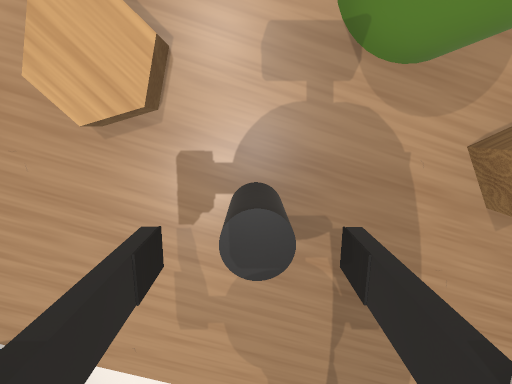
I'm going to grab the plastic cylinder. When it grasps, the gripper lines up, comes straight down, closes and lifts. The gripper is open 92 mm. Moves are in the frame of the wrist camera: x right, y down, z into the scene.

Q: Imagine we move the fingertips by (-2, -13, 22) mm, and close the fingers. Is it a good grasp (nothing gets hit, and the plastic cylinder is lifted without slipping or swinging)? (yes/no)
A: yes
